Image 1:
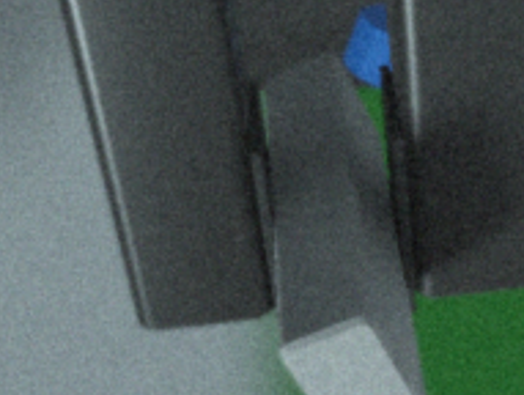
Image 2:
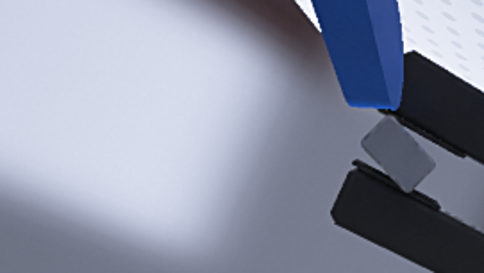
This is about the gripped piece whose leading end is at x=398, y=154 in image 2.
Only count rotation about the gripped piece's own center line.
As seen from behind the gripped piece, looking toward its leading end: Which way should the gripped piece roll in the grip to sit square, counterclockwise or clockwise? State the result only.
Clockwise

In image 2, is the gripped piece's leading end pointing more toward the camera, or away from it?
Toward

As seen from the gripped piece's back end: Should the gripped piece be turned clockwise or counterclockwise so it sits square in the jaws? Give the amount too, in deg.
Clockwise, 19°

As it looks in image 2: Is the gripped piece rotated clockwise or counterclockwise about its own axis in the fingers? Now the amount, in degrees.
Clockwise, 19°
